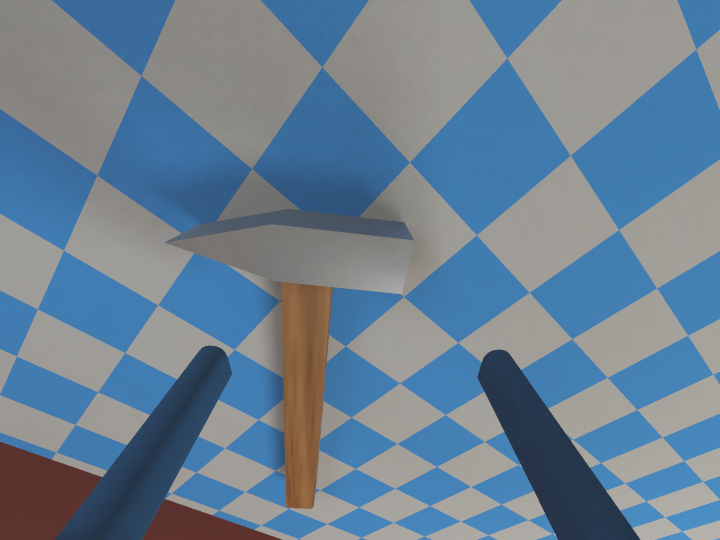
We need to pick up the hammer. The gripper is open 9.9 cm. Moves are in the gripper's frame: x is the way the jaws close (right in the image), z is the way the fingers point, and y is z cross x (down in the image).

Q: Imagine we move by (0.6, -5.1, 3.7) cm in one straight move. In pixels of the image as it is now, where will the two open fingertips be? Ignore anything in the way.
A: (258, 211) and (484, 215)

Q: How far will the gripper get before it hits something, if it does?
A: About 4.0 cm

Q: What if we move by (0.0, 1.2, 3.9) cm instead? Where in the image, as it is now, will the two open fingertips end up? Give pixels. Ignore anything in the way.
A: (266, 323) and (445, 326)

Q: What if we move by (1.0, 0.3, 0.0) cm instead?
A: (257, 367) and (501, 371)

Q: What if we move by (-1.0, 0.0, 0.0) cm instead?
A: (206, 361) and (454, 364)

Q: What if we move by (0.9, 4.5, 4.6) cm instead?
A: (291, 358) and (446, 360)
